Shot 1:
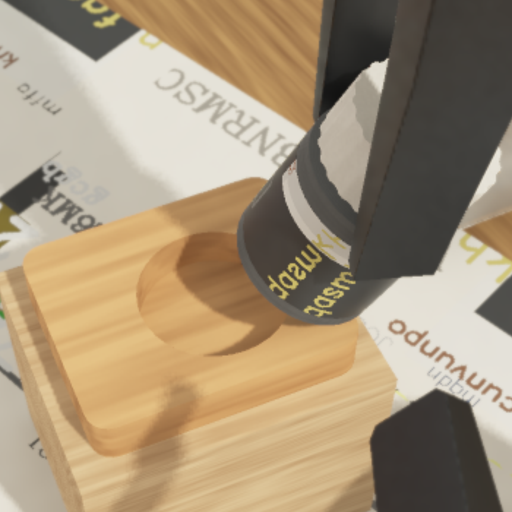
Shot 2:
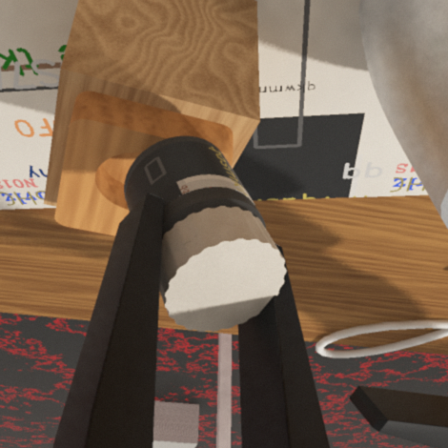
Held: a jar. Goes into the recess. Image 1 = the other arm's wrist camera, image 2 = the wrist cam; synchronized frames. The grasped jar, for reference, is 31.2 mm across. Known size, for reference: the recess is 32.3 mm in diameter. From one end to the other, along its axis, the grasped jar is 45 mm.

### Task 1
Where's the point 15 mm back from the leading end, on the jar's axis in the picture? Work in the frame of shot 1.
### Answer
x=339, y=222
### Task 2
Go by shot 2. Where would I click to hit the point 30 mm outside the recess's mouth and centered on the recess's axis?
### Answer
x=135, y=266
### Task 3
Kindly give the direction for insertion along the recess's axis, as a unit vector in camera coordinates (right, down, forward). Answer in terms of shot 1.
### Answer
[0.05, 0.59, 0.80]
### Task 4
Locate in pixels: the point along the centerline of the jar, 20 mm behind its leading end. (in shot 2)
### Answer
x=195, y=221
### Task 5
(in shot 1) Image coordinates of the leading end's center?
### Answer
x=302, y=261
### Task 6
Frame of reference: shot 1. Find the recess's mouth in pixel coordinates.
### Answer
x=213, y=291
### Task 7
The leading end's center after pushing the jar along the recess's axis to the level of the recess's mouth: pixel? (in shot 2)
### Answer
x=177, y=157
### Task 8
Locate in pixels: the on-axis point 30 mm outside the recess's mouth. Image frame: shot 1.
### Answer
x=212, y=195
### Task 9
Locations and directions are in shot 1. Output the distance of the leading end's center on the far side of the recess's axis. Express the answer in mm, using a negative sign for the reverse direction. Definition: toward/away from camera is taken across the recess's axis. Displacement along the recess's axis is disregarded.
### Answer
1.8
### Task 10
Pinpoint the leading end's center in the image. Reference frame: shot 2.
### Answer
x=175, y=179
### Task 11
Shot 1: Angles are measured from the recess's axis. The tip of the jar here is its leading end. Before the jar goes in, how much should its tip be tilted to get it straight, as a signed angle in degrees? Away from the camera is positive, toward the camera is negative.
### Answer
-3°
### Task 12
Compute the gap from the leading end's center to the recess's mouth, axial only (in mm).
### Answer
8.5
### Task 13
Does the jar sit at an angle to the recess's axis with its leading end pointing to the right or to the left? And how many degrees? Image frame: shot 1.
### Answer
25° left
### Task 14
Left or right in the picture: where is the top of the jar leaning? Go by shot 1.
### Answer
Right
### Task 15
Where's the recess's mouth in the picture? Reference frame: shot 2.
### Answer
x=145, y=185
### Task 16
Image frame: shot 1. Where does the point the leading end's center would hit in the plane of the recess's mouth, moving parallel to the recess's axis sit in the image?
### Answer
x=300, y=287
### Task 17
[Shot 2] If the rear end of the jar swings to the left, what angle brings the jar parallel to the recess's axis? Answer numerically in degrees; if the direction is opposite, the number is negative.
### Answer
17
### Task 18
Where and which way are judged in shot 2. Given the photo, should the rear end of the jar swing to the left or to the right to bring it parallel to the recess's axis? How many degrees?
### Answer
17° left
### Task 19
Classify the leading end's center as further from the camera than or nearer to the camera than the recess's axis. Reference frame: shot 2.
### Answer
nearer
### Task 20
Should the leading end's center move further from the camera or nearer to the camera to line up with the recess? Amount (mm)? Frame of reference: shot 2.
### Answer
15.4 mm further
